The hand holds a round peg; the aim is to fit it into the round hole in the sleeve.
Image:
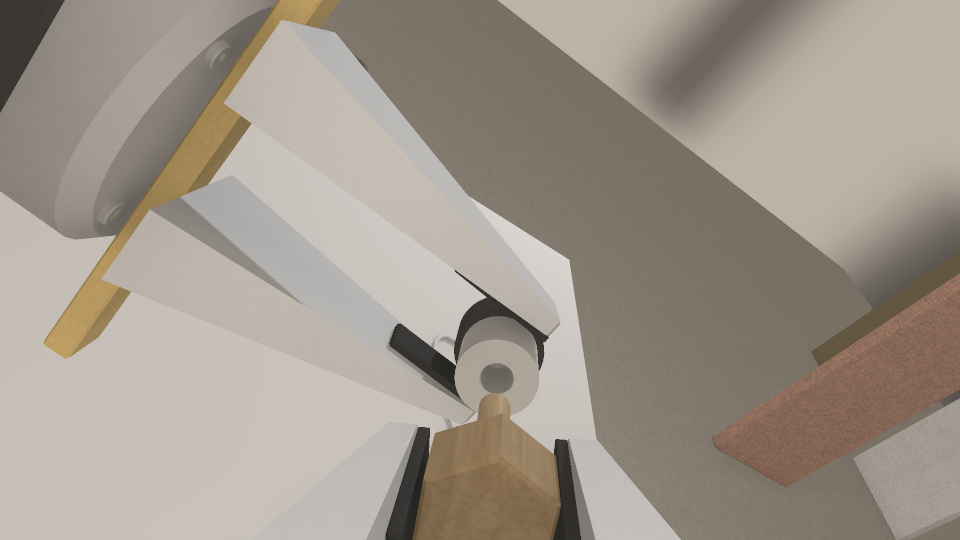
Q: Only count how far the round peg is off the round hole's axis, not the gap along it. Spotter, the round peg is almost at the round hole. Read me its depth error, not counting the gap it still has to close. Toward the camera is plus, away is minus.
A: +1.2 mm
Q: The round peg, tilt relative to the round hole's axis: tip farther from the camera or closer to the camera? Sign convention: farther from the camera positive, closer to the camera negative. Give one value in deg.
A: 0
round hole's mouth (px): [496, 379]
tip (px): [494, 407]
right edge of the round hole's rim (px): [513, 380]
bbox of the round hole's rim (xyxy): [480, 363, 513, 394]
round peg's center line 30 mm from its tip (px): [486, 514]
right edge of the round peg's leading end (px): [510, 408]
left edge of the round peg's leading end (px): [478, 406]
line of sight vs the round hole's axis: 25 degrees
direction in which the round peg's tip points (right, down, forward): [0.06, -0.26, 0.96]
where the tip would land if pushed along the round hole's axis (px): [497, 373]
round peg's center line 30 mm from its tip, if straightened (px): [486, 514]
